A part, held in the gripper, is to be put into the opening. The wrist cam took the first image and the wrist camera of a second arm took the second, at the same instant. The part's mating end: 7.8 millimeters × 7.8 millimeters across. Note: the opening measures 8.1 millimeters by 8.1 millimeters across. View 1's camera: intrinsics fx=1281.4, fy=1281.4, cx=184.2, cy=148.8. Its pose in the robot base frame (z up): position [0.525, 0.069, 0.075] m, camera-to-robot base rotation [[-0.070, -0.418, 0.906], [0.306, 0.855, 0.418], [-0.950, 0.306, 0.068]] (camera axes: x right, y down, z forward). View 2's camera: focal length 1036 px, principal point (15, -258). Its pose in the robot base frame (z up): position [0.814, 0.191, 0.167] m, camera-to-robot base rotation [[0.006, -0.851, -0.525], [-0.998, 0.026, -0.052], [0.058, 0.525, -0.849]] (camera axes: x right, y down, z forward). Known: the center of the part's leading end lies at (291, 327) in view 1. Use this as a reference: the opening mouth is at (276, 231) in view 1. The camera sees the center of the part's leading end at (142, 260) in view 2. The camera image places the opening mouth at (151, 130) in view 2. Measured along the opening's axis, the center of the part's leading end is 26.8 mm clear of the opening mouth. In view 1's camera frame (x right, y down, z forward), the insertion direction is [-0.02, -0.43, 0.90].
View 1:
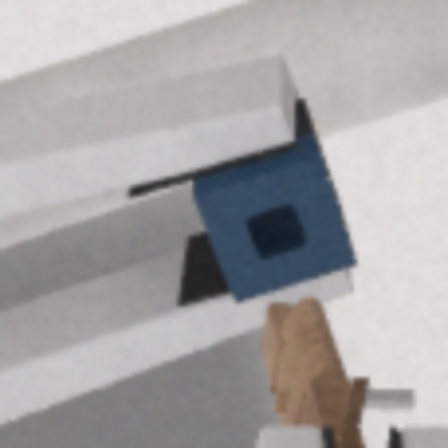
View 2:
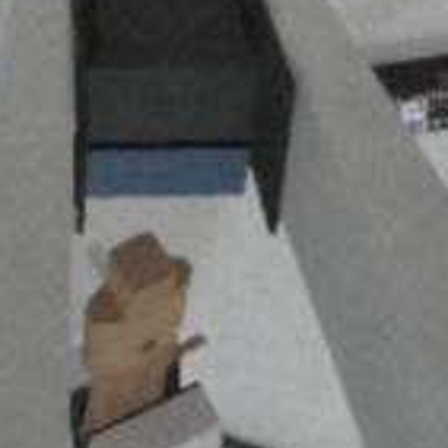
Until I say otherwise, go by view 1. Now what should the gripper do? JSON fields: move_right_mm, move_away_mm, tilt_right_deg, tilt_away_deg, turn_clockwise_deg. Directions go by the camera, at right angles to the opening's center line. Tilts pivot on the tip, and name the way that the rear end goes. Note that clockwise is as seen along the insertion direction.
{"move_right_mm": 0.4, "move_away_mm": 0.4, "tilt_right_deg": -4, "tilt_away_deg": 0, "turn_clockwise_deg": -26}

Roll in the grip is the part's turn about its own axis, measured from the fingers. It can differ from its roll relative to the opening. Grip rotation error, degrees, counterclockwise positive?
-6°
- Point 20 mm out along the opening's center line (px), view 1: (289, 301)
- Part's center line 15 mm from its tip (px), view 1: (310, 392)
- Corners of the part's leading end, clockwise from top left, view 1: (266, 301), (323, 303), (315, 352), (259, 350)
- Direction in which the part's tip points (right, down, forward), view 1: [-0.08, -0.41, 0.91]
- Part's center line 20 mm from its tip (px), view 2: (133, 334)
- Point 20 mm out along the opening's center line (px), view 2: (142, 228)
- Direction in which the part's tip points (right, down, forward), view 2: [0.01, -0.84, -0.54]
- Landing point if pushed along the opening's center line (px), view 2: (155, 132)
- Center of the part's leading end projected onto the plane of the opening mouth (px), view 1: (274, 230)

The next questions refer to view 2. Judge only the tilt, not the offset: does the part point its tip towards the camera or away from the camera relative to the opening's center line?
Towards

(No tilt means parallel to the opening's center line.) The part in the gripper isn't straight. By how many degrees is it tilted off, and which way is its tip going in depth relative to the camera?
3°, tip toward the camera
